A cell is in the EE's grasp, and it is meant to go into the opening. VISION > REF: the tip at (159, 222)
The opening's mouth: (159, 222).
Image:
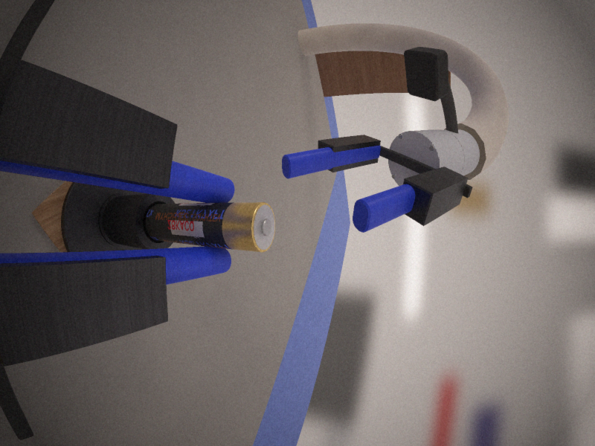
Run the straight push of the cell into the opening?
Yes. It's lined up and straight, so push it straight in.
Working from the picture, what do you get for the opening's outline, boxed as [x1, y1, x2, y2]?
[143, 202, 173, 241]
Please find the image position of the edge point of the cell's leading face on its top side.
(160, 204)
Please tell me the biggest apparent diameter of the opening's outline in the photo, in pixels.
39 px
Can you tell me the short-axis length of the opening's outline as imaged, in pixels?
29 px
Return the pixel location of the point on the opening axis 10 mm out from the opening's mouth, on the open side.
(170, 222)
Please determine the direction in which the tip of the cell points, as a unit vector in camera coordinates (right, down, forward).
[-0.94, -0.03, 0.35]
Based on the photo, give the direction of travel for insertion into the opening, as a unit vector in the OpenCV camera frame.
[-0.94, -0.03, 0.35]
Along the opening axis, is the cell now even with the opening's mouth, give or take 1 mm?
Yes
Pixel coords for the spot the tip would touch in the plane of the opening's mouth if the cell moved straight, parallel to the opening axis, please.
(159, 222)
